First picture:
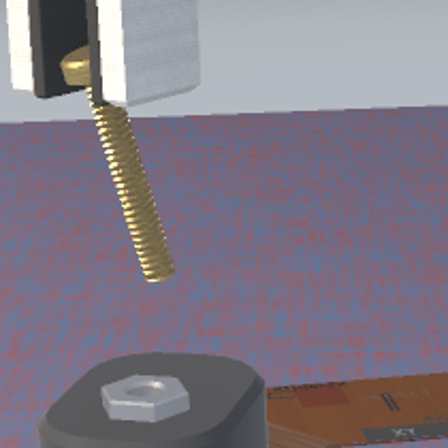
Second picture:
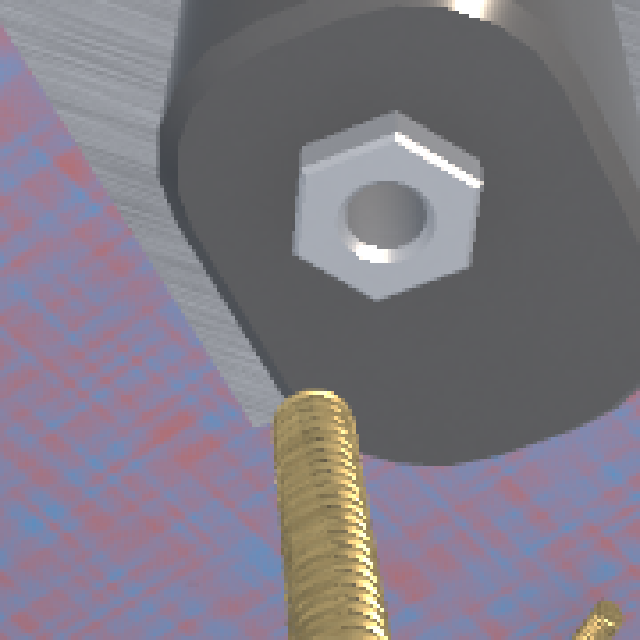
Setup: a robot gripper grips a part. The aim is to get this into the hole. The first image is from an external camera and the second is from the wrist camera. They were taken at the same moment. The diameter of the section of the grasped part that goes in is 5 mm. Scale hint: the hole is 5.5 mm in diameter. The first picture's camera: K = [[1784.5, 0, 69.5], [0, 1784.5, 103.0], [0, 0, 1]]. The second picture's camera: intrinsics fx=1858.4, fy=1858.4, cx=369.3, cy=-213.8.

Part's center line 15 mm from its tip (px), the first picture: (132, 184)
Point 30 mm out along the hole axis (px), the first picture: (133, 197)
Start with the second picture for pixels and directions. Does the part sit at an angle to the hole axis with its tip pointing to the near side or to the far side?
Far side
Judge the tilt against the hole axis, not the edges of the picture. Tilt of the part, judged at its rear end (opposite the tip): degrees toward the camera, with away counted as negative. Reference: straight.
13.2°
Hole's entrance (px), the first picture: (144, 388)
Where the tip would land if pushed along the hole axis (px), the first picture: (167, 393)
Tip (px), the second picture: (312, 424)
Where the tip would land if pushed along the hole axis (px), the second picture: (320, 226)
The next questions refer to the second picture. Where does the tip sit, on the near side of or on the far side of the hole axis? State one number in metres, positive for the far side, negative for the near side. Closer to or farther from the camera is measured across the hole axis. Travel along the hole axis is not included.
0.000
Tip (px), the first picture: (160, 276)
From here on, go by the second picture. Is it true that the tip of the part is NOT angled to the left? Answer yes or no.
no
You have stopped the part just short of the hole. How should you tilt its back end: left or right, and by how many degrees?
Left, 5.4°
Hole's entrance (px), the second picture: (386, 222)
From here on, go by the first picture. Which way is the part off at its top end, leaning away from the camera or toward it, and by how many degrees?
Toward the camera, 5.7°
